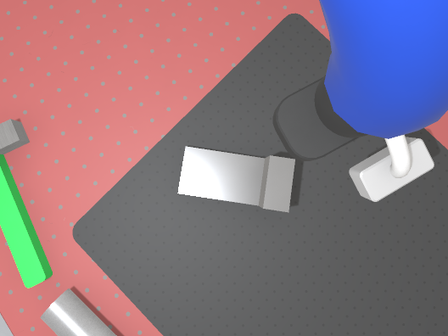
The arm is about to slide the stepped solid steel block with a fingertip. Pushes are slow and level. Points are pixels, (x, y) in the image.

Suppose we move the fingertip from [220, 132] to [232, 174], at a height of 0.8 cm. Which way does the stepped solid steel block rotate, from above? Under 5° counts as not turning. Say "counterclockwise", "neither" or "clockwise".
counterclockwise
